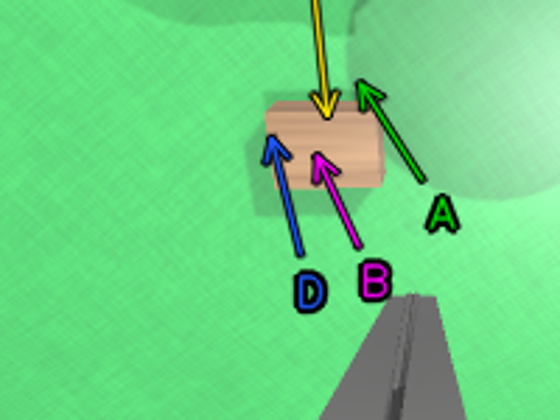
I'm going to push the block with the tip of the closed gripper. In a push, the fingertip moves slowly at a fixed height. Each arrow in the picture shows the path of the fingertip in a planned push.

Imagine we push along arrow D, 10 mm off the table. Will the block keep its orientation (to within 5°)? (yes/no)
no
